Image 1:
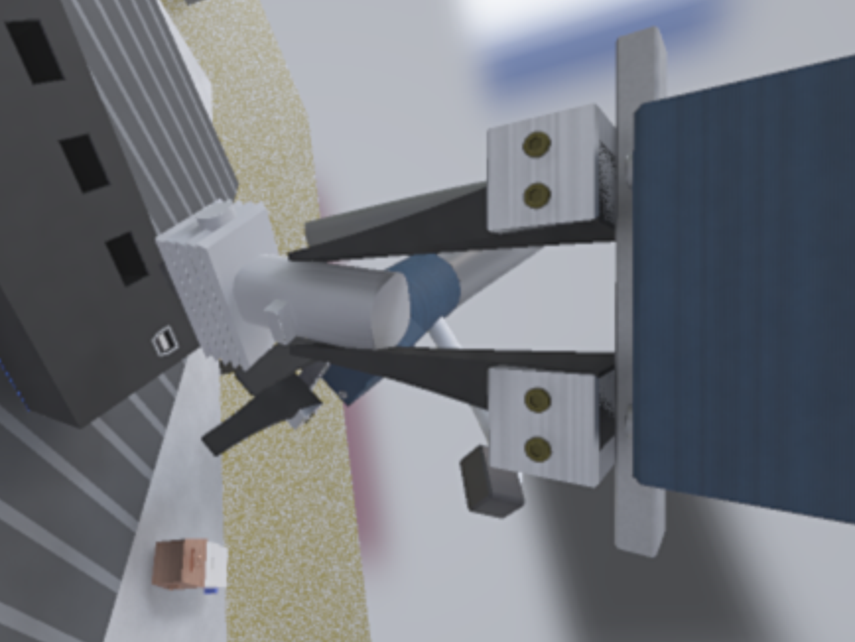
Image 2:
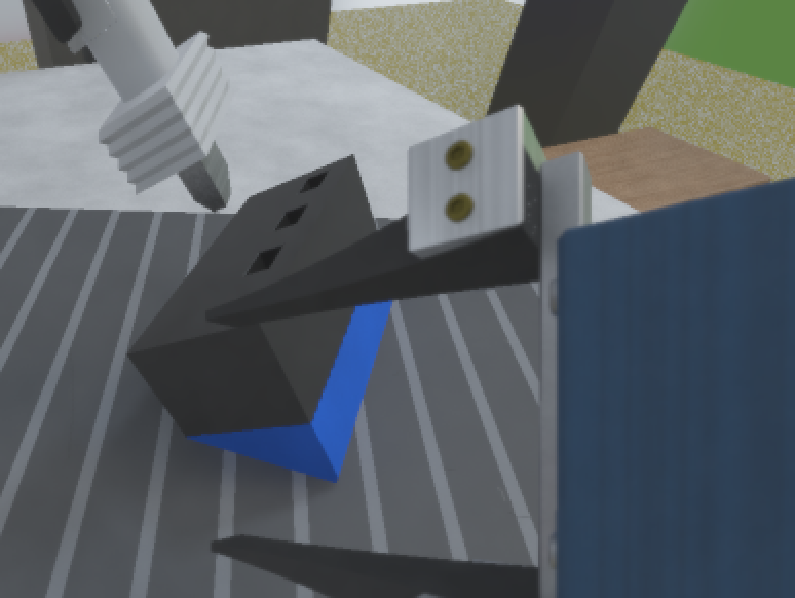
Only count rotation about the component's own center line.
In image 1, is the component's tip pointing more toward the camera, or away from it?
Away

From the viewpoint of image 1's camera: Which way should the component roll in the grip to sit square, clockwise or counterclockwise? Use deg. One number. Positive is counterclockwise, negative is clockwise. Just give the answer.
-32
